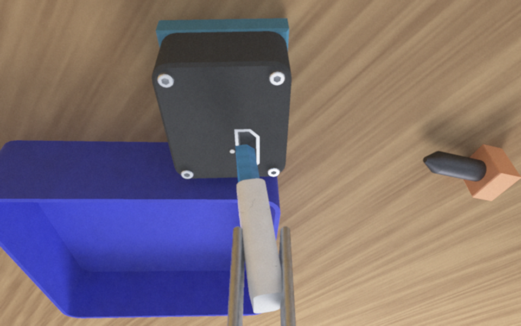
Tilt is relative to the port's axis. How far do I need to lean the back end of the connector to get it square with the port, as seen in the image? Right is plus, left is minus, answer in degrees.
-7°

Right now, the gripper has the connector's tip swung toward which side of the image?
Left

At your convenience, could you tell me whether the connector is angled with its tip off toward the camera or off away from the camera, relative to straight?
Toward

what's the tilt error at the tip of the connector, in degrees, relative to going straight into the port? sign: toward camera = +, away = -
+8°

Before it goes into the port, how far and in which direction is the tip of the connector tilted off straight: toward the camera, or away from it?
8° toward the camera

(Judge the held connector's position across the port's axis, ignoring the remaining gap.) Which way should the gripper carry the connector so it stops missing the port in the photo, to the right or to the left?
It should carry it to the right.

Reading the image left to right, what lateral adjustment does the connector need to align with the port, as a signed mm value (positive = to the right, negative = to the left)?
+1.0 mm

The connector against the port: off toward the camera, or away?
toward the camera

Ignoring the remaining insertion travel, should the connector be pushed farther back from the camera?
Yes.
